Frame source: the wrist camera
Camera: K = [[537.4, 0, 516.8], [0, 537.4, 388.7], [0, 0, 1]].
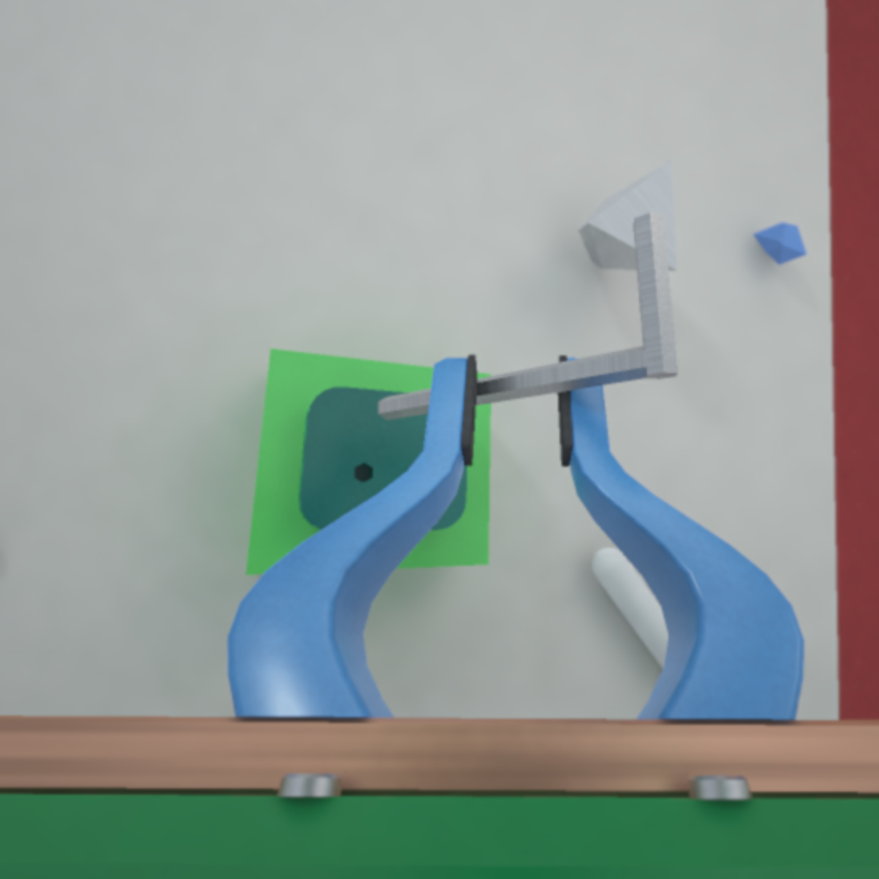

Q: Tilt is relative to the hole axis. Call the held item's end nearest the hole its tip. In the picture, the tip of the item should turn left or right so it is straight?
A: right
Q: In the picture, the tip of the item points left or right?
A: left
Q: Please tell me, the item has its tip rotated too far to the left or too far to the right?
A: Too far to the left.
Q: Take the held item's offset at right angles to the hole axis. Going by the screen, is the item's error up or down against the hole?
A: The error is up on the screen.
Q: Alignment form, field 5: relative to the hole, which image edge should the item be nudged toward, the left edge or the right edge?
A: Right edge
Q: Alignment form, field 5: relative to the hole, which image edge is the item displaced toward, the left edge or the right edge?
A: Left edge
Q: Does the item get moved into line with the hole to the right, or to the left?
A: right
